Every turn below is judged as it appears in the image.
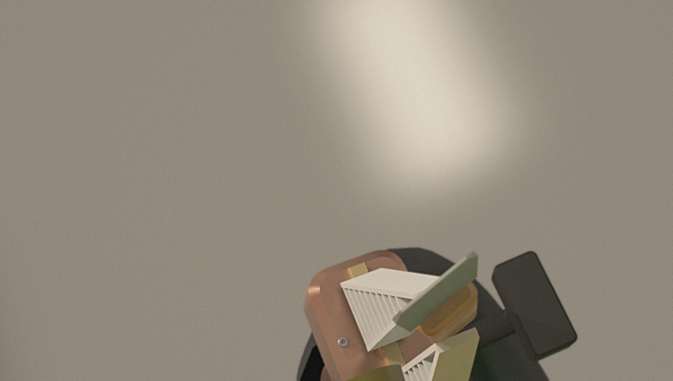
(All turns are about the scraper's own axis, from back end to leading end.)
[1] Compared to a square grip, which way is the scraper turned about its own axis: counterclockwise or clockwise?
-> counterclockwise
